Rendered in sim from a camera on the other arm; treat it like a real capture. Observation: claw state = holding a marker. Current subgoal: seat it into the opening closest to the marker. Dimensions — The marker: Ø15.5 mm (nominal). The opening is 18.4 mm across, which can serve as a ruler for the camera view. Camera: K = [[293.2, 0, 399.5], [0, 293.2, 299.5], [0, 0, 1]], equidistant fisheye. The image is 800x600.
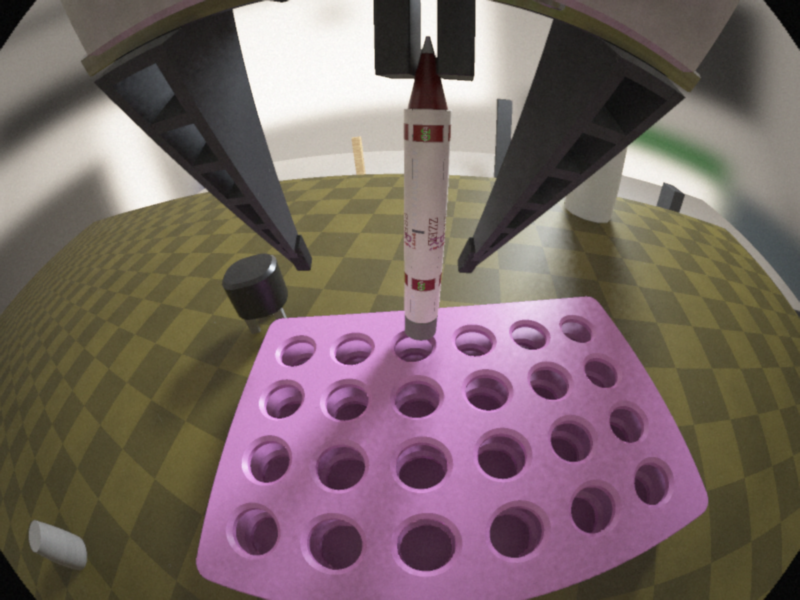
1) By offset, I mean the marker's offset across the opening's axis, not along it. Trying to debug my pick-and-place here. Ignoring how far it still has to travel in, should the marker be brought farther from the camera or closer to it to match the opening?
Closer
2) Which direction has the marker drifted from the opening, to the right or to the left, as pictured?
It has drifted to the right.
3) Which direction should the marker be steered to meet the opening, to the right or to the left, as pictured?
It should be steered to the left.
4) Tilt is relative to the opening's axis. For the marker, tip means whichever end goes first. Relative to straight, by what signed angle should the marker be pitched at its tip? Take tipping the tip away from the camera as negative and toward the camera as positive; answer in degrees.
+2°
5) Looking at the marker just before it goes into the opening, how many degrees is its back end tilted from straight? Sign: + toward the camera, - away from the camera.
+2°
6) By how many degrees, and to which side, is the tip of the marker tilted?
4° to the left
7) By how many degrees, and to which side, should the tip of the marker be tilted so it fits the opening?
4° to the right
